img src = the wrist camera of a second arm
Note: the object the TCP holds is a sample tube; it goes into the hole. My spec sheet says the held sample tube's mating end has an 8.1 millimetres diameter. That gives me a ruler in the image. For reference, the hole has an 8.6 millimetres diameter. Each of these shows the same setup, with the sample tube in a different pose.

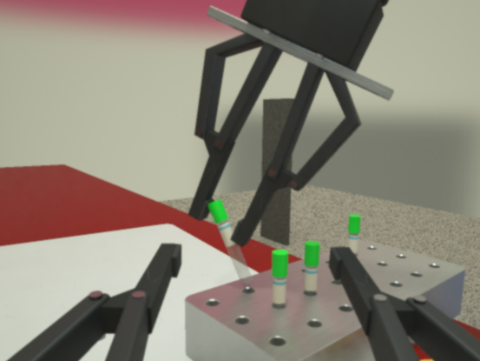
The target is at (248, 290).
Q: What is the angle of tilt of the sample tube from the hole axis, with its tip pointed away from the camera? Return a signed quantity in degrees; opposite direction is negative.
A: -9.2
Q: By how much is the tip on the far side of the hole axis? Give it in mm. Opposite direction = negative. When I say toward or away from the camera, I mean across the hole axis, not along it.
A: 1.4

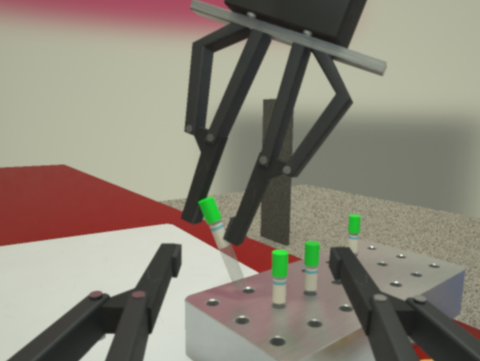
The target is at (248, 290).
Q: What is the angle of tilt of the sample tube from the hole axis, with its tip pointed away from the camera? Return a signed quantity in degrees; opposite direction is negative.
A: -1.3
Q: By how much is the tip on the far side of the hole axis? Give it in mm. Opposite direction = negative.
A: -13.2

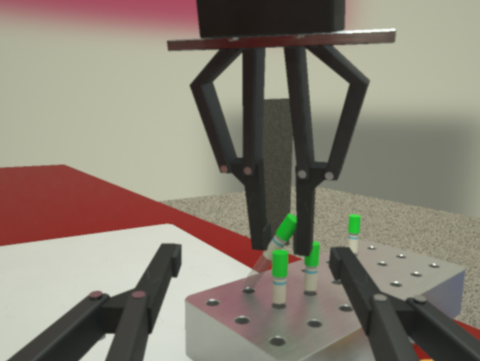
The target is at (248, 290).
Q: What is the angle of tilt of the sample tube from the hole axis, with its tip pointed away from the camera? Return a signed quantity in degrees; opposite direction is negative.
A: 14.4
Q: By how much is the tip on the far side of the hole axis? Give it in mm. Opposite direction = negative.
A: -0.2

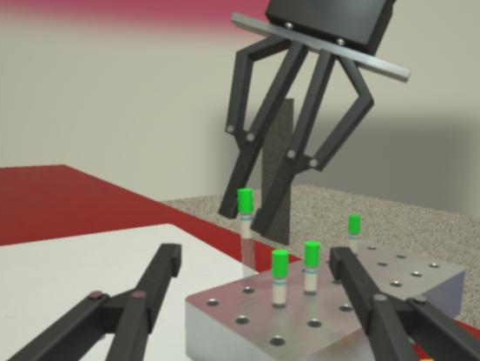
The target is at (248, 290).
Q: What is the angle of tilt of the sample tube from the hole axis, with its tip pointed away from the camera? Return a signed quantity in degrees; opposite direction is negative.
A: -1.2
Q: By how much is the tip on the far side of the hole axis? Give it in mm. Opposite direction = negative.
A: 1.3

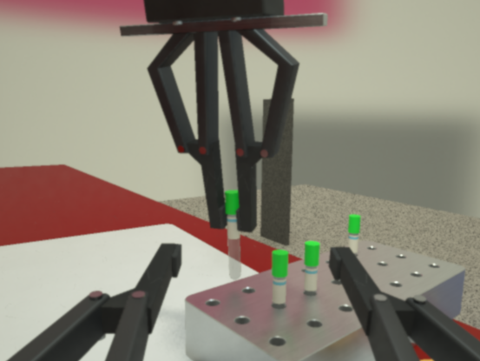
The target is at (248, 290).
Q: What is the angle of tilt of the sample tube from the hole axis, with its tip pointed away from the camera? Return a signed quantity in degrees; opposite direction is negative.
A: 3.4
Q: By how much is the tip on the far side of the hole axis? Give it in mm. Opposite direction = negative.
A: 7.6

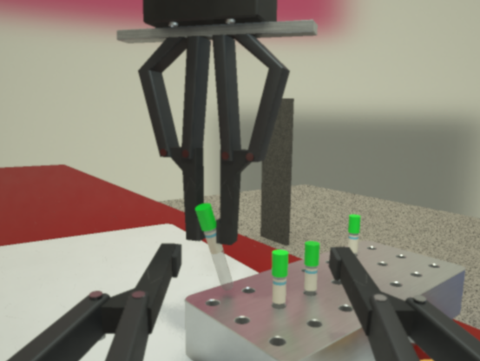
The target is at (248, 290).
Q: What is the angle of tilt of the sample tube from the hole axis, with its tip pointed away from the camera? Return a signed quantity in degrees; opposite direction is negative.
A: 12.3
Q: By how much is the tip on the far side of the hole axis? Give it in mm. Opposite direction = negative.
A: -2.6
